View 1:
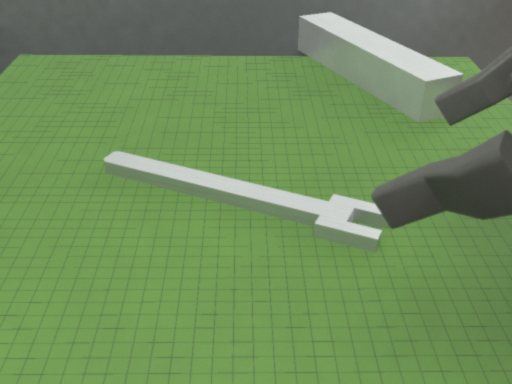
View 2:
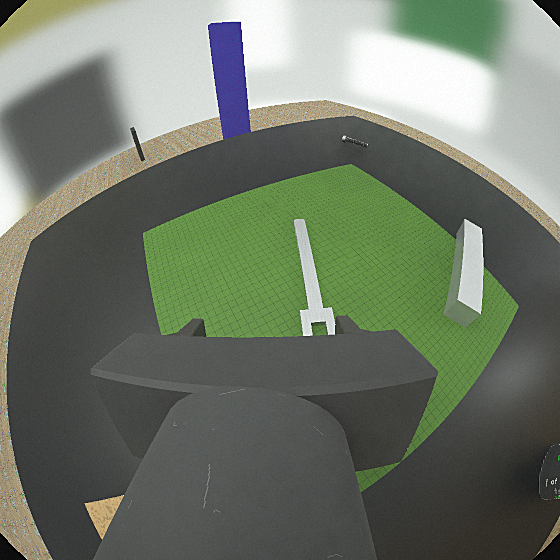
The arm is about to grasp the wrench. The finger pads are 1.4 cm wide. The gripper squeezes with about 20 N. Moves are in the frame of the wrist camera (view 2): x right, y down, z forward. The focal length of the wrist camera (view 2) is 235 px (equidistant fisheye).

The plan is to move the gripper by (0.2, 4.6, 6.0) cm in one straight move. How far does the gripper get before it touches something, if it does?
About 6.8 cm
